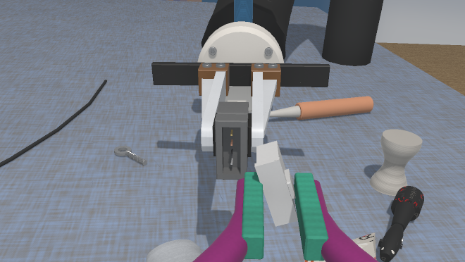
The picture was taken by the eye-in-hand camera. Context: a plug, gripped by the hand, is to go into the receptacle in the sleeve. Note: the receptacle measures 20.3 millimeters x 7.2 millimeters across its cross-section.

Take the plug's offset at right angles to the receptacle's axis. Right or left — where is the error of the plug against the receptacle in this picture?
Right
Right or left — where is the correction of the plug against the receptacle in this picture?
Left
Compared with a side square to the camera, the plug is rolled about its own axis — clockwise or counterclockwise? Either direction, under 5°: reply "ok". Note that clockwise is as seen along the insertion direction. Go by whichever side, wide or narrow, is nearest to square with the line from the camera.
Counterclockwise
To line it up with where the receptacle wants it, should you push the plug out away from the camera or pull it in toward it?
Push out
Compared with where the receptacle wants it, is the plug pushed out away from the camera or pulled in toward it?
Pulled in
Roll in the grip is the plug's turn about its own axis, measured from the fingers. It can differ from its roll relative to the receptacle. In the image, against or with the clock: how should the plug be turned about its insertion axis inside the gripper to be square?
with the clock
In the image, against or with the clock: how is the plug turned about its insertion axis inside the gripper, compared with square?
against the clock
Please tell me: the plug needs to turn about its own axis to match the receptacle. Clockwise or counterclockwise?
Clockwise
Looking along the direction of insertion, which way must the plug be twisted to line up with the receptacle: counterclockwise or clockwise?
clockwise
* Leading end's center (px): (275, 169)
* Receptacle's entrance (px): (231, 151)
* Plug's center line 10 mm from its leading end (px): (276, 185)
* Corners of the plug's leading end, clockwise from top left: (256, 146), (276, 140), (293, 192), (273, 197)
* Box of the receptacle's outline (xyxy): [221, 127, 240, 174]
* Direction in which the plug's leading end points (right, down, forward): [0.03, -0.47, 0.88]
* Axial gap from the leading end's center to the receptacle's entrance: 28.2 mm
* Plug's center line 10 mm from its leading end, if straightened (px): (276, 185)
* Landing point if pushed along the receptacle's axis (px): (272, 135)
